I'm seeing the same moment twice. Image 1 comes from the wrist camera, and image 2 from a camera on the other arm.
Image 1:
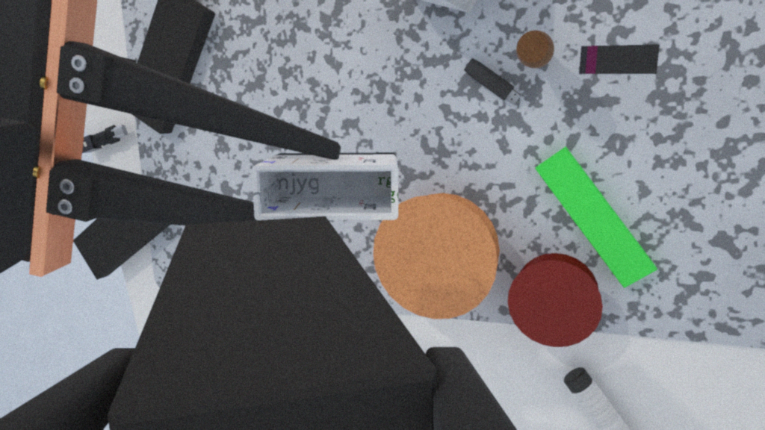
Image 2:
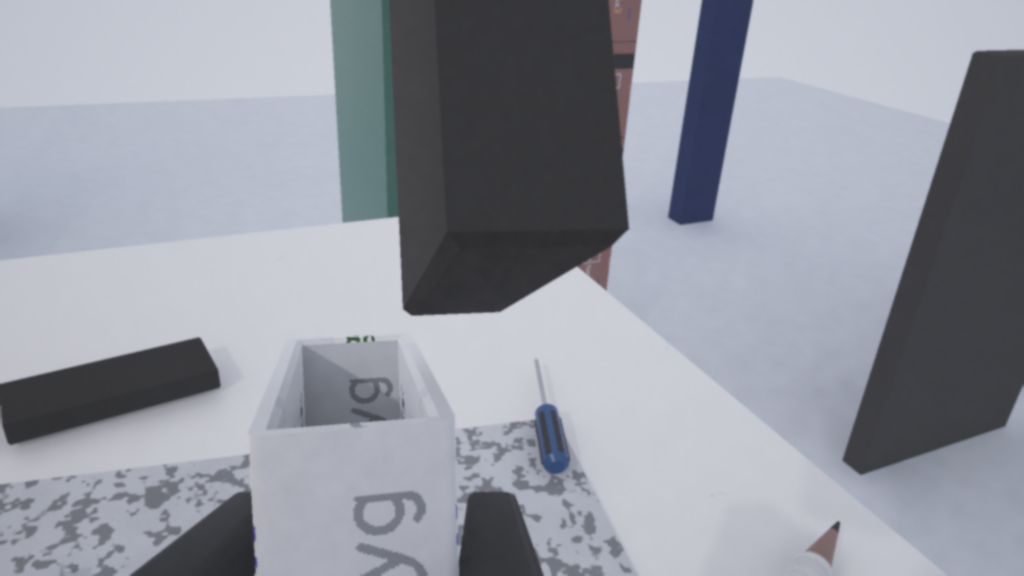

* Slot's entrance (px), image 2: [351, 369]
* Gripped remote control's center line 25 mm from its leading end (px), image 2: [471, 61]
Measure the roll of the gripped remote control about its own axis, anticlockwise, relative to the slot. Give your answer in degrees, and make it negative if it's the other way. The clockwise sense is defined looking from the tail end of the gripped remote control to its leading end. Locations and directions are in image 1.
0
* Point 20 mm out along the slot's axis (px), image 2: [345, 214]
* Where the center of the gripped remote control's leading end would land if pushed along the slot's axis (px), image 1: [266, 230]
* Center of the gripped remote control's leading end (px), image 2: [485, 290]
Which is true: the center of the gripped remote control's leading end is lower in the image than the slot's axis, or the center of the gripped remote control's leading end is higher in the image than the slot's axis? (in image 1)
Lower
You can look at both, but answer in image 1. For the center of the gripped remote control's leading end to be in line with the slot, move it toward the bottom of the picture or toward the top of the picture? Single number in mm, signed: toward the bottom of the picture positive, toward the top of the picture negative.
-14
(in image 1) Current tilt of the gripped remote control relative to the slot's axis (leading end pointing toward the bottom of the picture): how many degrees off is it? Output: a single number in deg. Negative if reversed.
0
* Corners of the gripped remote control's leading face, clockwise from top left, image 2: [460, 249], [612, 245], [499, 312], [411, 316]
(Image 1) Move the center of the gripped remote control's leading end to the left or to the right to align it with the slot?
Right
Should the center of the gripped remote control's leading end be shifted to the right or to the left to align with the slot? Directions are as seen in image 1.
Right
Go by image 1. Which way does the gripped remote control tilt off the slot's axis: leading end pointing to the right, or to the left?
Left
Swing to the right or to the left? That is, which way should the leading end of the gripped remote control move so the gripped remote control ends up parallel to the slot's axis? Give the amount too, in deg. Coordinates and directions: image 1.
Right, 15 degrees
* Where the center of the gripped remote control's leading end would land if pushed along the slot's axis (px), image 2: [488, 405]
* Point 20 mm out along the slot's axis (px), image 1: [318, 203]
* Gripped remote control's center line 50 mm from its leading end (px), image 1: [265, 289]
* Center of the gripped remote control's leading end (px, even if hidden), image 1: [258, 239]
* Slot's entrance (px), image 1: [325, 192]
